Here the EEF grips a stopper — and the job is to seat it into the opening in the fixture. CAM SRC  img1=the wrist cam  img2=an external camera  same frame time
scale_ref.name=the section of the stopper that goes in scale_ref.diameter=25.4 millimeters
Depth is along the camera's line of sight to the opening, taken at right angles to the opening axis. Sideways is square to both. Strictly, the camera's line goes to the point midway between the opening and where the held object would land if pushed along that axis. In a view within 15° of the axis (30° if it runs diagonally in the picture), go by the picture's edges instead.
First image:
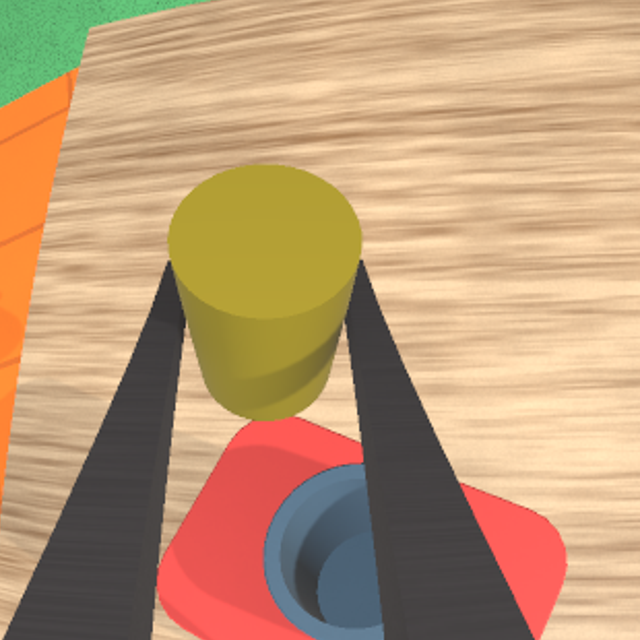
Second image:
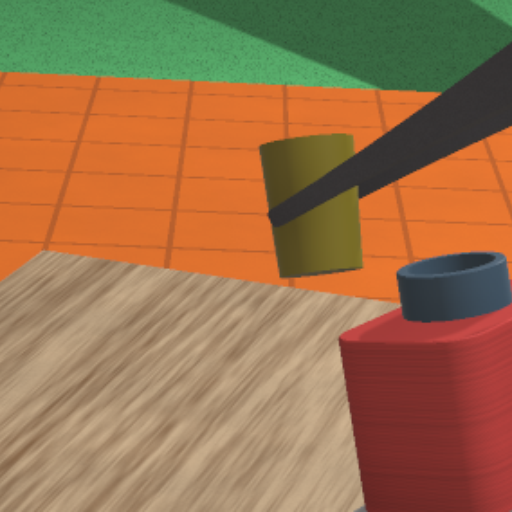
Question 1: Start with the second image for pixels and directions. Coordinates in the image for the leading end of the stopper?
[321, 272]
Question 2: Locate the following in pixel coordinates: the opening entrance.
[450, 263]
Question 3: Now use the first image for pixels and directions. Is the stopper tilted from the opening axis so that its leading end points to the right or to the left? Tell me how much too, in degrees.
11.9 deg left
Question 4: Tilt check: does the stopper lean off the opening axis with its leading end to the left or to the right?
left
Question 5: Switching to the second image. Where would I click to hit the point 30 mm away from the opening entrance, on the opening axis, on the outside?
[434, 160]
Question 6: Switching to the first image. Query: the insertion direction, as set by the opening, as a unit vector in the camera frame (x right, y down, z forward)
[0.22, 0.54, 0.81]
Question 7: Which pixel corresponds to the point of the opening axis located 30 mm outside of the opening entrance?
[328, 501]
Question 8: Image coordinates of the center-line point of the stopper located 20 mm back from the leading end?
[265, 302]
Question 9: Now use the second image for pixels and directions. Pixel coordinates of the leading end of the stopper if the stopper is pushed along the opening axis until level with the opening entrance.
[324, 290]
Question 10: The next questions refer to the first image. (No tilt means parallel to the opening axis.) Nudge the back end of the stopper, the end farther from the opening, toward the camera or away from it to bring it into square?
Away from it
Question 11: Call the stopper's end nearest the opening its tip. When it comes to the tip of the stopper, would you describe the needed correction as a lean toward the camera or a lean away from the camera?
Toward
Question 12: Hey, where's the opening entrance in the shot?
[356, 552]
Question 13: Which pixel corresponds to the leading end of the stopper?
[265, 361]
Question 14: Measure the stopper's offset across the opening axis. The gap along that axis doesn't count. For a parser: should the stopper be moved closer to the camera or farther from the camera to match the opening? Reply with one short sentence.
It should be moved closer to the camera.
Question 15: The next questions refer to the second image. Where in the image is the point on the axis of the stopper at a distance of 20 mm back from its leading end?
[313, 202]
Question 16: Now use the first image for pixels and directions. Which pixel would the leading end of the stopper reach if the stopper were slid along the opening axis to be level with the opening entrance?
[271, 373]
